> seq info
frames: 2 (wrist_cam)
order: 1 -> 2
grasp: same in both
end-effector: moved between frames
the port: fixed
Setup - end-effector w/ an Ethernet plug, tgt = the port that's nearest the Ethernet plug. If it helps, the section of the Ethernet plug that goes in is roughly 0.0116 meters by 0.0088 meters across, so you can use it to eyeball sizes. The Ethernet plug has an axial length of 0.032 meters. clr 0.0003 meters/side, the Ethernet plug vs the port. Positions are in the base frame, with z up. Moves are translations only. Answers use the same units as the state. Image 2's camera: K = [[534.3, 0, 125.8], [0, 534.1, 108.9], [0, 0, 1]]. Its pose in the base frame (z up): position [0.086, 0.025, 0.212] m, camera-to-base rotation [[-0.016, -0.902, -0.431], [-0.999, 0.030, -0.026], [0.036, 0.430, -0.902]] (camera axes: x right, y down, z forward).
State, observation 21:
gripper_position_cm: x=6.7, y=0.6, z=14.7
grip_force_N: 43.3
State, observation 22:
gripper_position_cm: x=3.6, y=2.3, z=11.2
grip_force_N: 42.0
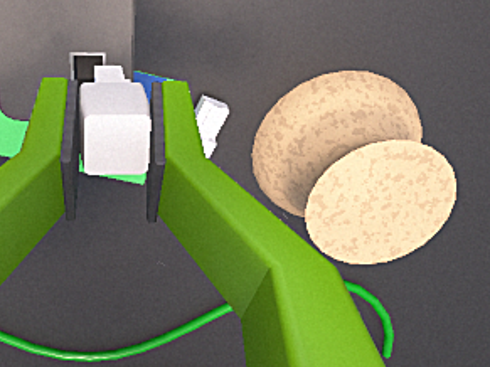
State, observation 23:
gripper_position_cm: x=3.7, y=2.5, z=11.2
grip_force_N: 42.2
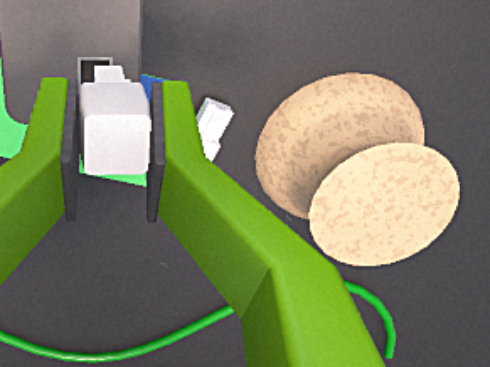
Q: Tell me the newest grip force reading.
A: 42.2 N

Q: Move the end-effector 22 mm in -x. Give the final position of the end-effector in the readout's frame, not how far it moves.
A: x=1.5, y=2.5, z=11.2

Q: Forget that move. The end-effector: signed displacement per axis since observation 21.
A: x=-3.0, y=1.9, z=-3.5

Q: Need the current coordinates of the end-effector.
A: x=3.7, y=2.5, z=11.2

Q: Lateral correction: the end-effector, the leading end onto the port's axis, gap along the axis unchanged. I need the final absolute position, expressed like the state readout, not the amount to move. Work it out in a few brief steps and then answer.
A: Now at x=3.7, y=2.5, z=11.2
Move by x=0.0, y=0.3, z=0.0
x: 3.7 + 0.0 = 3.7
y: 2.5 + 0.3 = 2.8
z: 11.2 + 0.0 = 11.2
Answer: x=3.7, y=2.8, z=11.2
